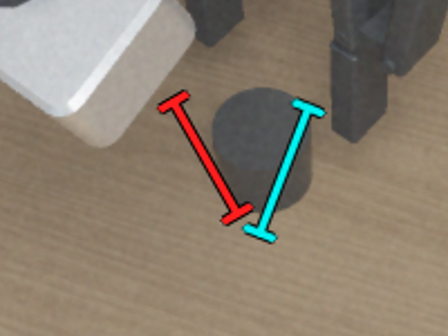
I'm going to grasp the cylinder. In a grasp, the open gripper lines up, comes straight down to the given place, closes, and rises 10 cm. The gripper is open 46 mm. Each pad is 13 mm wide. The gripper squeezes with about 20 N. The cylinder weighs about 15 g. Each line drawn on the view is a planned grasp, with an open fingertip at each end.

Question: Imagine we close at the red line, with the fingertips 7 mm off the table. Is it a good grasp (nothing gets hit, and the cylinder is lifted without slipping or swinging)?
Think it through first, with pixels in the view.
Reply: Open fingertips: (173, 102) and (237, 213)
Way in: clear.
The fingers overlap it by 17 mm from their tips.
They only catch its edge, so the first finger pushes it aside.
Answer: No
